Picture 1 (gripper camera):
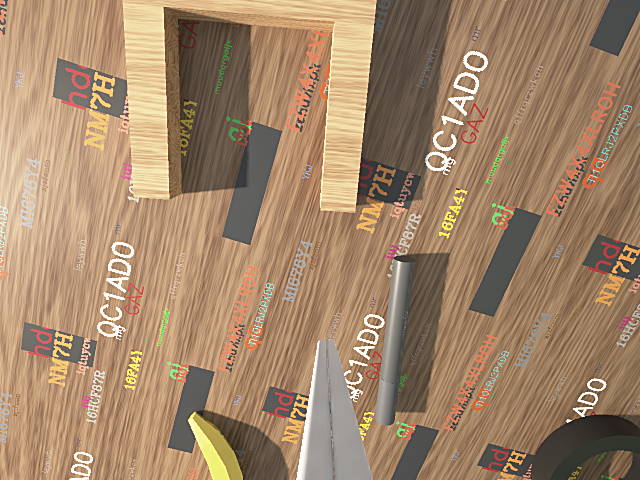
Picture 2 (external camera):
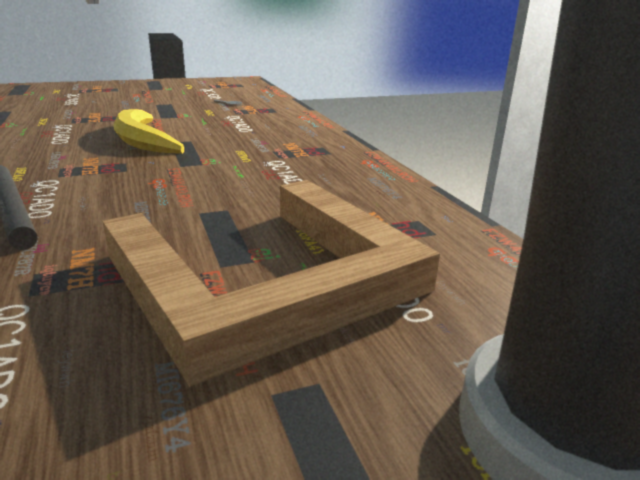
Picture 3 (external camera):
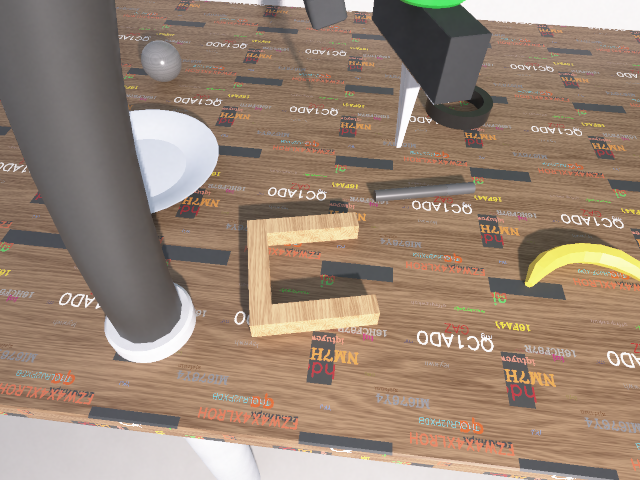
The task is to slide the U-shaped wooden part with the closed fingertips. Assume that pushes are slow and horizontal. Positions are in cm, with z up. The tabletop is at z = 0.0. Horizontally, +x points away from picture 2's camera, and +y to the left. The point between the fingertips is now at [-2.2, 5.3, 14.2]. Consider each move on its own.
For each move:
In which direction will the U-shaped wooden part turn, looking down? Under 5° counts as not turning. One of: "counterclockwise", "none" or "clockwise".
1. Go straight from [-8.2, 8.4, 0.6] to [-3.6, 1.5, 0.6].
clockwise
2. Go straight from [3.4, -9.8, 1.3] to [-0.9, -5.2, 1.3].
counterclockwise
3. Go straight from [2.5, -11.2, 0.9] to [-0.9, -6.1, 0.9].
counterclockwise
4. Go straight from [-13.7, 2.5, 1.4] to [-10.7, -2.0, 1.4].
none
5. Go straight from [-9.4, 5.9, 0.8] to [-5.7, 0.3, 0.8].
clockwise
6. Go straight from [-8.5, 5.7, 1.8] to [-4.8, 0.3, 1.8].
clockwise
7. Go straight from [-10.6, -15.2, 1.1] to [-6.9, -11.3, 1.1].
counterclockwise
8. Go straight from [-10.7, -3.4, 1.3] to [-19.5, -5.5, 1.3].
counterclockwise
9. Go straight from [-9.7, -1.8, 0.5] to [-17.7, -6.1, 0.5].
counterclockwise
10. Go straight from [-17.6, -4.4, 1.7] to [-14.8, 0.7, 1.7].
clockwise
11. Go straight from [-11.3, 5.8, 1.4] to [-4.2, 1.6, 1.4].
clockwise
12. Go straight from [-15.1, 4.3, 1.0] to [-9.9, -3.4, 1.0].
none
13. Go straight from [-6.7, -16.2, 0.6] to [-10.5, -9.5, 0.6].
clockwise
